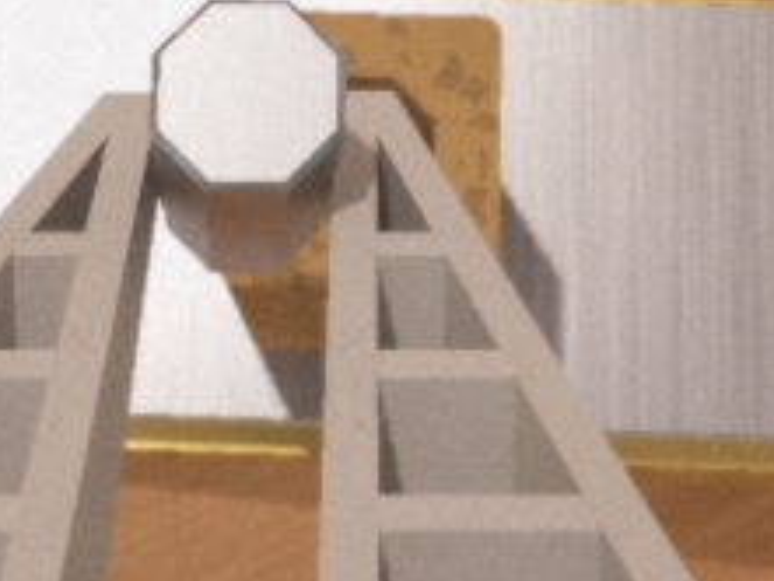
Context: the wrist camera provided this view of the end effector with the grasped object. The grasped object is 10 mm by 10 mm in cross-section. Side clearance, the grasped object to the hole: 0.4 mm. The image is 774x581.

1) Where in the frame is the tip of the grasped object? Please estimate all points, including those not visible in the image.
(243, 196)

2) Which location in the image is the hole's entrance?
(362, 147)

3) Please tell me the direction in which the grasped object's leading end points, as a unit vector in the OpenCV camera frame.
[-0.05, 0.34, 0.94]

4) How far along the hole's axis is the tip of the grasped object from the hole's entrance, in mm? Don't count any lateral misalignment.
Hard to tell from nearly end-on: about 15 to 35 mm. A side view would settle it.

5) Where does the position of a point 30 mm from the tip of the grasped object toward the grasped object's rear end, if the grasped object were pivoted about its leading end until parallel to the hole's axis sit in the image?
(217, 112)

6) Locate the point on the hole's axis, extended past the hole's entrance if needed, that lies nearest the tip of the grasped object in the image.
(360, 83)

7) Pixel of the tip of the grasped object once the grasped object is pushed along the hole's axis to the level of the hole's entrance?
(259, 247)

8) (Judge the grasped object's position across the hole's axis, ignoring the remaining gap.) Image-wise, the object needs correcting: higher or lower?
Higher

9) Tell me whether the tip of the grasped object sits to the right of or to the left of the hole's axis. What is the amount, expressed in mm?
Left, 7 mm

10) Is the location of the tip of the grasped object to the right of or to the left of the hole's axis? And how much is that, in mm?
Left, 7 mm

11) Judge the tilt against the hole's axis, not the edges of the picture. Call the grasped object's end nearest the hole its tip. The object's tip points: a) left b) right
a

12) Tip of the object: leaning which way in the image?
Left
